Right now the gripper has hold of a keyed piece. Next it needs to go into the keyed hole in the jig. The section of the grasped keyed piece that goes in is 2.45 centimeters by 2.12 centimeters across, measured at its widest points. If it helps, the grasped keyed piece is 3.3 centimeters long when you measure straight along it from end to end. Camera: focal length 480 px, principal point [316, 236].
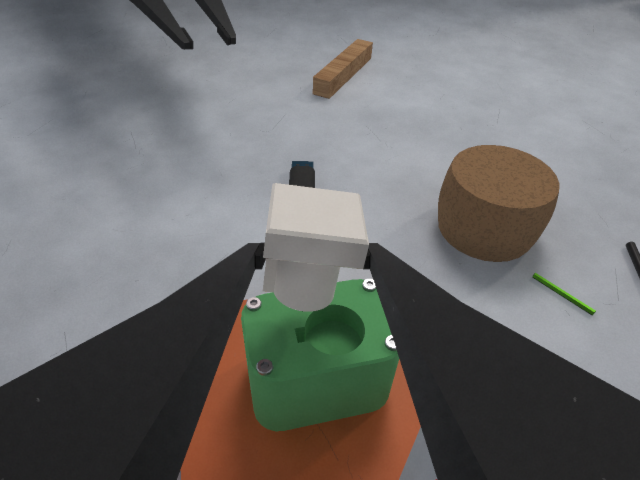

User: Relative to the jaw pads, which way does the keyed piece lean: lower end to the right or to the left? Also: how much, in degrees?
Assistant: 9° left

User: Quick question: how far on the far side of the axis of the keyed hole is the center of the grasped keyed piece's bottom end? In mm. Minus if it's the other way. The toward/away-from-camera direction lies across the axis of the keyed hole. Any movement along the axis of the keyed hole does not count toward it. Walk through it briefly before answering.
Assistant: Lower end at [303, 291], keyed hole at [334, 328]
Gap along the axis ≈ 15.7 mm
Pushed straight in, it lands at [302, 318]
Its miss has a component of 8.1 px further from the camera
Scale that way ≈ 2.27 px/mm
Offset = 8.1 / 2.27 = 3.6 mm
Final answer: 3.6

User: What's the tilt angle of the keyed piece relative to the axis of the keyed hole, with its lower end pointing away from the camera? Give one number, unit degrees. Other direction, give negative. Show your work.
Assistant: If it were straight, the keyed piece would be seen about 39° from end-on
It's seen about 50° from end-on
Its back end leans 50 - 39 = 11° further from the camera, so its lower end points nearer to the camera
Final answer: -11

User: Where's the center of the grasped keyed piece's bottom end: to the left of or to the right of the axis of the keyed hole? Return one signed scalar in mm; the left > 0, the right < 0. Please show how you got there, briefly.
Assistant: Lower end at [303, 291], keyed hole at [334, 328]
Gap along the axis ≈ 15.7 mm
Pushed straight in, it lands at [302, 318]
Its miss has a component of 32.4 px to the left
Scale that way ≈ 2.74 px/mm
Offset = 32.4 / 2.74 = 11.8 mm
Final answer: 11.8

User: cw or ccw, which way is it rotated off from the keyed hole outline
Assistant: cw

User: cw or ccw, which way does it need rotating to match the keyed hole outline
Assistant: ccw

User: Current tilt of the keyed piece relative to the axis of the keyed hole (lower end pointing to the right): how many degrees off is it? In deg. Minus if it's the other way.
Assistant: -6

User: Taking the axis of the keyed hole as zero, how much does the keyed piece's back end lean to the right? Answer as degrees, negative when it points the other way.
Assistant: 6
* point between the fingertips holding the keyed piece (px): [312, 248]
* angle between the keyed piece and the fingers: 70°
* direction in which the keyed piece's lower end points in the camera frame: [-0.15, 0.82, 0.55]
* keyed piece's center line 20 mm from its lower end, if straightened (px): [304, 251]
